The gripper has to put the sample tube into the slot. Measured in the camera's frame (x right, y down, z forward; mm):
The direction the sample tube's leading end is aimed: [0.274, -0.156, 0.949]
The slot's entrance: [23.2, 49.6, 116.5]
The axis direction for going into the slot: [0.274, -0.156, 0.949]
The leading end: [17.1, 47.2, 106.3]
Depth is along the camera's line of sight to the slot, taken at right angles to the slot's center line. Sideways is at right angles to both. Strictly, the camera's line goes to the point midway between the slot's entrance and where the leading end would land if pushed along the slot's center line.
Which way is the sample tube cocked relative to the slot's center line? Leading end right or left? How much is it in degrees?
0 degrees

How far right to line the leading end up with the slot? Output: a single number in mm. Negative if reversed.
+3.7

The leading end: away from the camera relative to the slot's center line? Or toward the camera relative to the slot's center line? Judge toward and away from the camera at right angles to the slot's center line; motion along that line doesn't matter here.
toward
